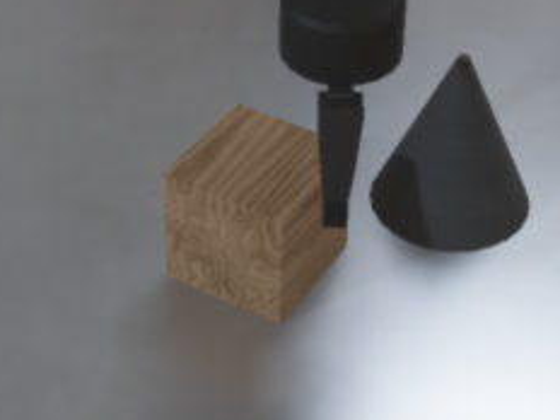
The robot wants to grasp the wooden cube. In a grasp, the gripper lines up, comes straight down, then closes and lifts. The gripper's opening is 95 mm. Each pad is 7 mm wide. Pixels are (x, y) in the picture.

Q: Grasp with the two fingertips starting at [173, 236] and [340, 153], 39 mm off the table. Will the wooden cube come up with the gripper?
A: Yes
